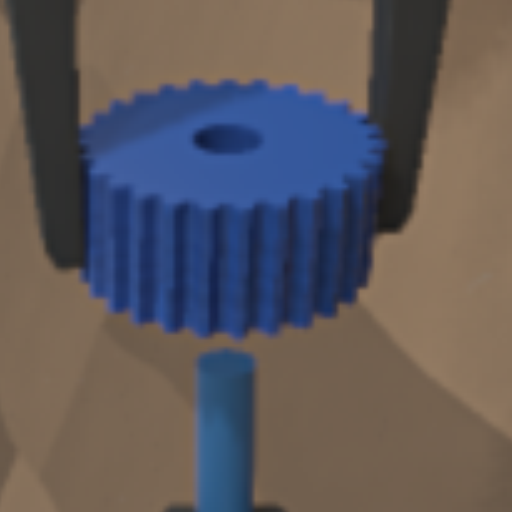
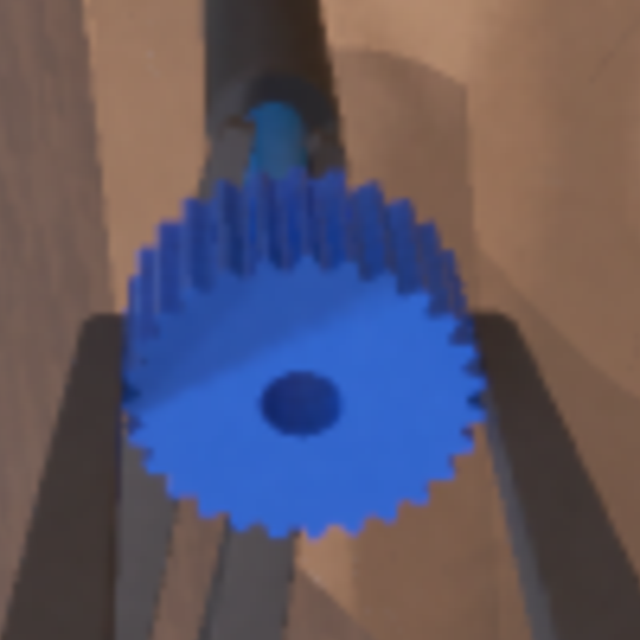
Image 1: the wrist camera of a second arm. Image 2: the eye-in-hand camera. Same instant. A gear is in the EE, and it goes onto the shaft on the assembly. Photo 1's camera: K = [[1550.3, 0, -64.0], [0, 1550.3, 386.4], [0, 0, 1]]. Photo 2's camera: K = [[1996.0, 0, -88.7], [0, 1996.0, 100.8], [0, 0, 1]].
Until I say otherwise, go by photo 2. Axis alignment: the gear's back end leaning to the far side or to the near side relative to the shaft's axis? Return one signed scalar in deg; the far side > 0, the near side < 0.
6.1

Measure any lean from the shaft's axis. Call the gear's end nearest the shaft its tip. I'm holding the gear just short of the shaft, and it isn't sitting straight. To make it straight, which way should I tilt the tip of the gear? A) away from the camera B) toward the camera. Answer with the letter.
A

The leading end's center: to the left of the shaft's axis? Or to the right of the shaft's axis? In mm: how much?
Right, 0.2 mm

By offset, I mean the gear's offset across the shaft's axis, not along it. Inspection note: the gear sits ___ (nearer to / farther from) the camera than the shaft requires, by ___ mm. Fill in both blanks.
Nearer to, 1.6 mm

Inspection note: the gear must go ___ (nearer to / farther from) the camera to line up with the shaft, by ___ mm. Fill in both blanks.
Farther from, 1.6 mm
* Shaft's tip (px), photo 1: (226, 362)
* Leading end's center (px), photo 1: (222, 262)
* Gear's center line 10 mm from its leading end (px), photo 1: (226, 160)
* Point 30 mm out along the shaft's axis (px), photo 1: (228, 37)
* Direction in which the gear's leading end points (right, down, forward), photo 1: [0.07, 0.83, 0.56]
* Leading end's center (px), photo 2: (292, 306)
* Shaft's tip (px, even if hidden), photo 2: (287, 268)
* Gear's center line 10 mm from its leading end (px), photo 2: (299, 387)
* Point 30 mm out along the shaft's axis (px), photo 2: (307, 478)
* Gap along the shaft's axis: 9.2 mm
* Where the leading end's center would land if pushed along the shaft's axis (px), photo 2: (287, 250)
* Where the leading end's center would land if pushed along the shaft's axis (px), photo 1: (221, 354)
